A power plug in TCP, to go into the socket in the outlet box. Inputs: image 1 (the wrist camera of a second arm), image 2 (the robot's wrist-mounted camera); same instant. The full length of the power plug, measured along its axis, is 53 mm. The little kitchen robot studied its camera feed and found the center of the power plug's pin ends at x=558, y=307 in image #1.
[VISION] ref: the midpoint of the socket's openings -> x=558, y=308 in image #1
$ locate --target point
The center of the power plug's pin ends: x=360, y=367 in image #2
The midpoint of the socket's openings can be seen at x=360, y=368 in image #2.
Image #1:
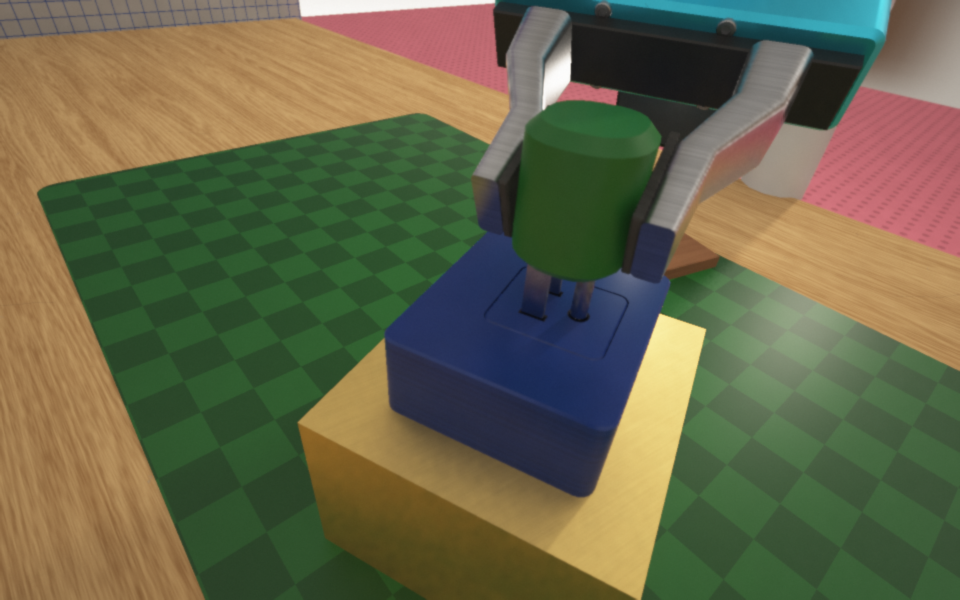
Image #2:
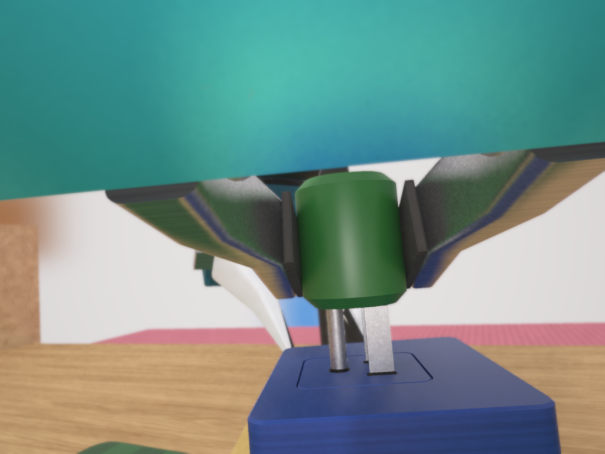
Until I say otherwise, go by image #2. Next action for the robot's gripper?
It's lined up and straight, so slide it straight in.

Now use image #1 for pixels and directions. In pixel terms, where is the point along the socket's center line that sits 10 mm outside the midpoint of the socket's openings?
x=564, y=278

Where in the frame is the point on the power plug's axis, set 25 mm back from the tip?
x=573, y=229

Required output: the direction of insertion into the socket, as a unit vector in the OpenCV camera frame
[-0.06, 0.79, 0.61]

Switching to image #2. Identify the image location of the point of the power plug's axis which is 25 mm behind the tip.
x=352, y=277

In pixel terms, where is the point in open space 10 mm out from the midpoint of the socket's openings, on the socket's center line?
x=357, y=331

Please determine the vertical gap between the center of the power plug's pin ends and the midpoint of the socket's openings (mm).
0

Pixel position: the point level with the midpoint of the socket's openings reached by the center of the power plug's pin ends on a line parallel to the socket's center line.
x=360, y=368

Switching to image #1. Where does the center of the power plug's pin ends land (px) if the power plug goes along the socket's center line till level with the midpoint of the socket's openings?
x=558, y=308
